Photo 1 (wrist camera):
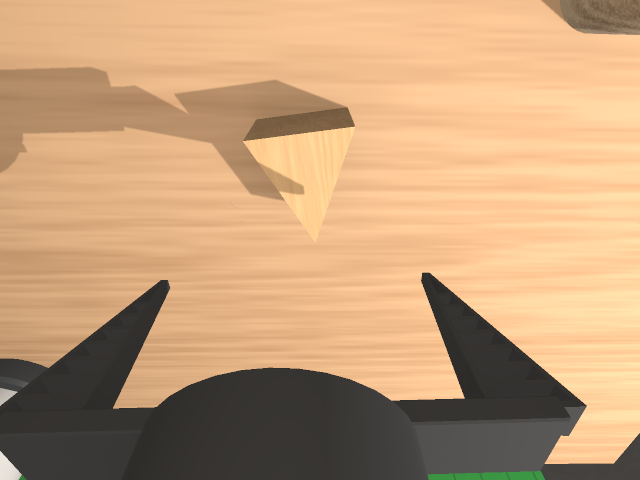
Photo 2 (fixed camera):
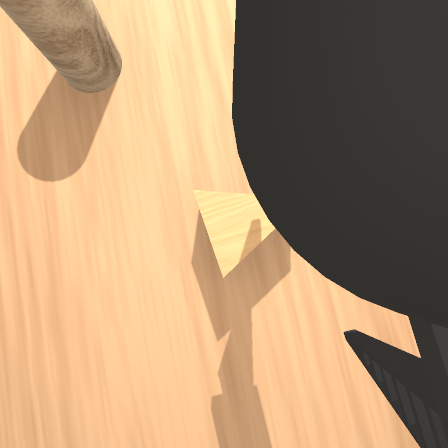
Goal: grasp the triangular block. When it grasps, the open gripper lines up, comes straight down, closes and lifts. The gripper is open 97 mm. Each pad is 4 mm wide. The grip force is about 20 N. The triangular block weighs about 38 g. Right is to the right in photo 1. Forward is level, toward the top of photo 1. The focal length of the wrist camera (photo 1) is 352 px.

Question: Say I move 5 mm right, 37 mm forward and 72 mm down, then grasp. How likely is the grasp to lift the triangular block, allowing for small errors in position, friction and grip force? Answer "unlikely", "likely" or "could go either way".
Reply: likely
